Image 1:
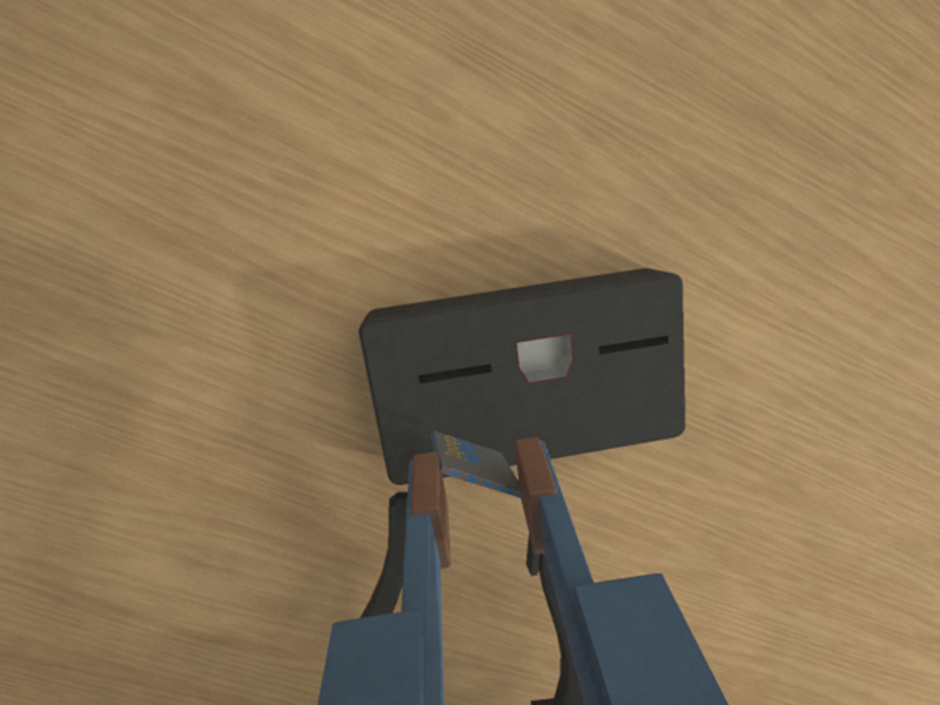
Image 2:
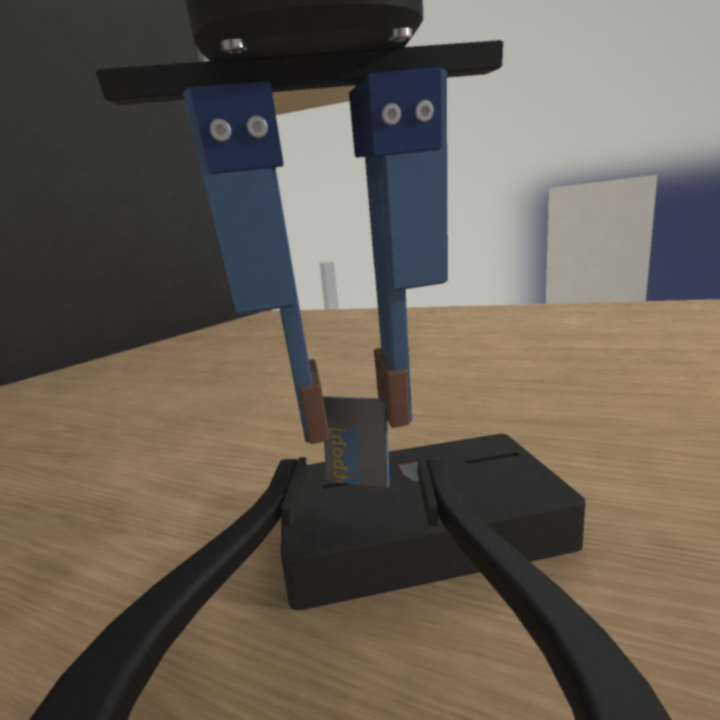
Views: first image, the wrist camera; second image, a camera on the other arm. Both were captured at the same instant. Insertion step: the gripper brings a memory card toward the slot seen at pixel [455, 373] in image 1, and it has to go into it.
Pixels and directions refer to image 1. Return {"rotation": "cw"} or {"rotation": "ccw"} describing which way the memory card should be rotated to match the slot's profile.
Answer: {"rotation": "ccw"}
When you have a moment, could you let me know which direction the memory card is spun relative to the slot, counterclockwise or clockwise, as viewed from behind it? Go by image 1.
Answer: Clockwise
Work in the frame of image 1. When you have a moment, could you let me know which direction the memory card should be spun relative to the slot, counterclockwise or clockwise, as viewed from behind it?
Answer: Counterclockwise
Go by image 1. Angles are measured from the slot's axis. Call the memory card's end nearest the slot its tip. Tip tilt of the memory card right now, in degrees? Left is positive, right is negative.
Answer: +4°
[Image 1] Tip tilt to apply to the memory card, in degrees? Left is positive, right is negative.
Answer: -4°
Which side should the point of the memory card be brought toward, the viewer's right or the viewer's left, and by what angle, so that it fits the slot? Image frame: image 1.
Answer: The viewer's right, 4°
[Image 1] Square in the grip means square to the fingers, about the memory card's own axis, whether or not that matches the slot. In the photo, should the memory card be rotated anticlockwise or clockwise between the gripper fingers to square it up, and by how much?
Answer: It should be rotated 29° anticlockwise between the fingers.
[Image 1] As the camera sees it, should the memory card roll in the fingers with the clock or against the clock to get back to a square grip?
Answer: against the clock
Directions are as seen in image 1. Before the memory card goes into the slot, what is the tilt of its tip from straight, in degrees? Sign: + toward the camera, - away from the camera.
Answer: -6°
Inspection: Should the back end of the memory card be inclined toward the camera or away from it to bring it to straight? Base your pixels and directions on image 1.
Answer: The back end should be inclined 6° away from the camera.
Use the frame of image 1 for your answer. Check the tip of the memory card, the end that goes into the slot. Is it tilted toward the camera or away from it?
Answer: Away from it
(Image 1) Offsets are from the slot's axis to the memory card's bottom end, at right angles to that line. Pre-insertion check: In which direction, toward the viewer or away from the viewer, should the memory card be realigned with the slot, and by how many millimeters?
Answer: Toward the viewer, 20.8 mm
